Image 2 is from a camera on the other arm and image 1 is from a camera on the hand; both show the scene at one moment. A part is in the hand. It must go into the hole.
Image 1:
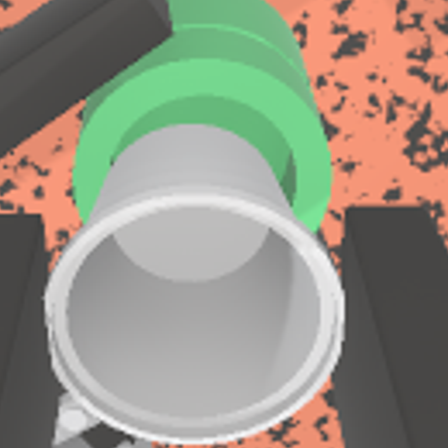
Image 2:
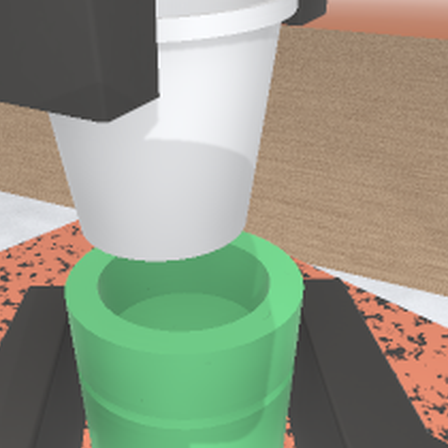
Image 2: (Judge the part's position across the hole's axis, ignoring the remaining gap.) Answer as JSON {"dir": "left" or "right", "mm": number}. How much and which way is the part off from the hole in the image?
{"dir": "left", "mm": 2.7}
